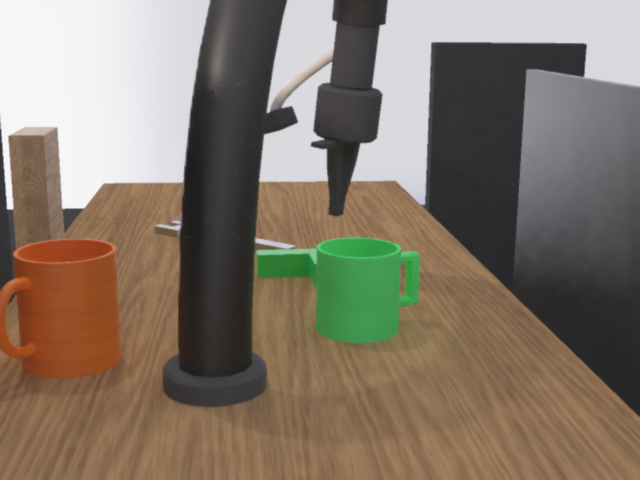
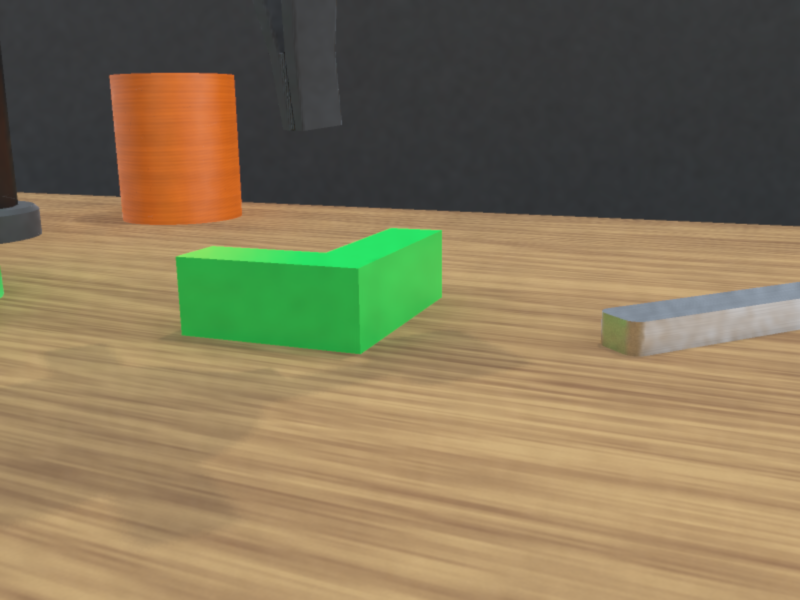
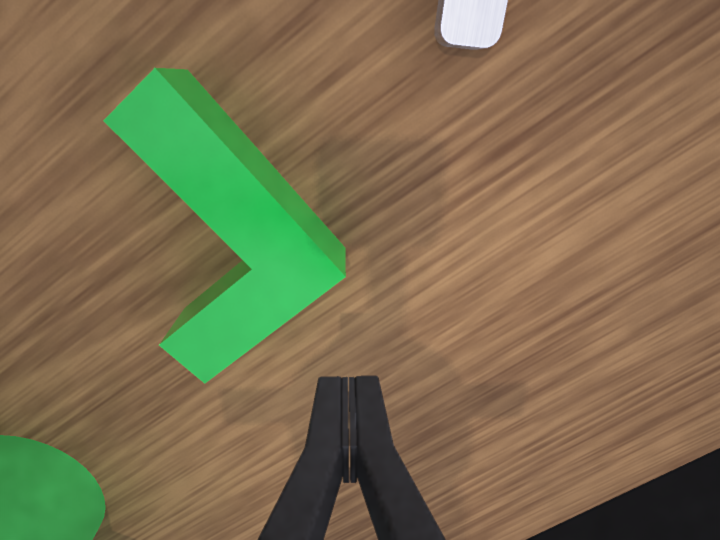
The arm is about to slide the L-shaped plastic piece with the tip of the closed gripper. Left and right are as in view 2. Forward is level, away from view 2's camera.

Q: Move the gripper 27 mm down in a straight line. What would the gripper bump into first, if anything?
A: Nothing
